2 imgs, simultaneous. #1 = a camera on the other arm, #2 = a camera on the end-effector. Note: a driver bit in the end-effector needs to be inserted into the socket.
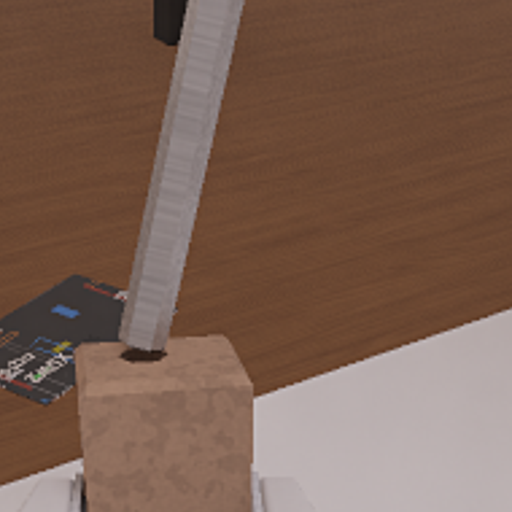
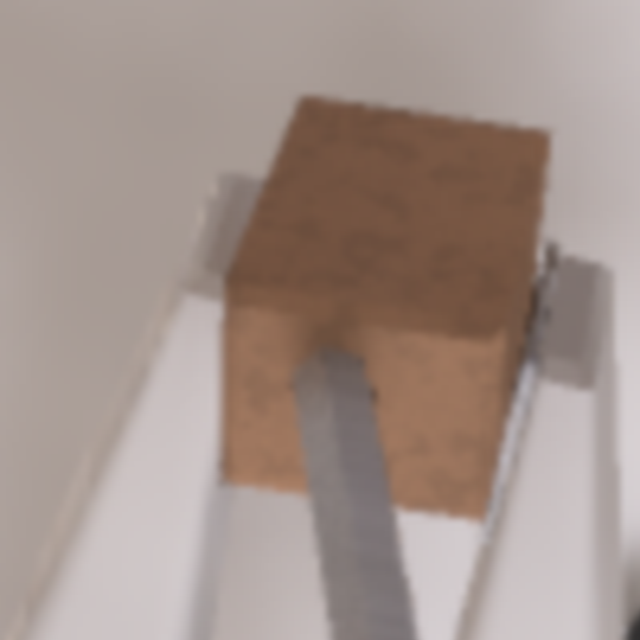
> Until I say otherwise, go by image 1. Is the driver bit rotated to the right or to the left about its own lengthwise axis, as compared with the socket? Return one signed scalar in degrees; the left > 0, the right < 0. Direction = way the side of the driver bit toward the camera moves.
14
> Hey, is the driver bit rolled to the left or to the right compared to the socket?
Left
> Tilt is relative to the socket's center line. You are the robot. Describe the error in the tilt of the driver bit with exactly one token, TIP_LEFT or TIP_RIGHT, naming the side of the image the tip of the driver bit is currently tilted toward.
TIP_LEFT
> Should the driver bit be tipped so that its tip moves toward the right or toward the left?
Its tip should move toward the right.
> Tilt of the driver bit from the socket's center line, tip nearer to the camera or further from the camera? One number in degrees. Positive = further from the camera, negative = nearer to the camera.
-4
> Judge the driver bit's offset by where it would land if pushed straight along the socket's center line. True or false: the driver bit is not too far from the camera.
False
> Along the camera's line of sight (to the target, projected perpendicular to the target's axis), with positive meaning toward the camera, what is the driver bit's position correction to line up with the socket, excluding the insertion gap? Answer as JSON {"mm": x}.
{"mm": 1}
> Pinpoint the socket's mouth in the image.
(143, 354)
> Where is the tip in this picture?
(141, 345)
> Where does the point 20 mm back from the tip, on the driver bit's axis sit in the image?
(173, 198)
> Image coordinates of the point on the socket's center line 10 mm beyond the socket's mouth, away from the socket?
(139, 282)
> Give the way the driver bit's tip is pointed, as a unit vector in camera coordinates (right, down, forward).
[-0.23, 0.90, 0.38]
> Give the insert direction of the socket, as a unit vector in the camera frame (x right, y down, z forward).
[0.02, 0.89, 0.46]
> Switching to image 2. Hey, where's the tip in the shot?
(331, 379)
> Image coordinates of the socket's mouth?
(333, 390)
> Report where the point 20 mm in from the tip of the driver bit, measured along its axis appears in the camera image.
(355, 519)
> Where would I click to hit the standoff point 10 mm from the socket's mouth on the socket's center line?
(310, 460)
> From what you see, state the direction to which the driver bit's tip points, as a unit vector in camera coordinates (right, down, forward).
[-0.15, -0.65, 0.75]
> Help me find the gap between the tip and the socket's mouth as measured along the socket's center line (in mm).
1
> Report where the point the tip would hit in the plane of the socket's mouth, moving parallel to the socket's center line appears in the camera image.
(332, 374)
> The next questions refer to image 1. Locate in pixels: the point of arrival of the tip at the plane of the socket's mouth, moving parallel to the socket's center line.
(141, 351)
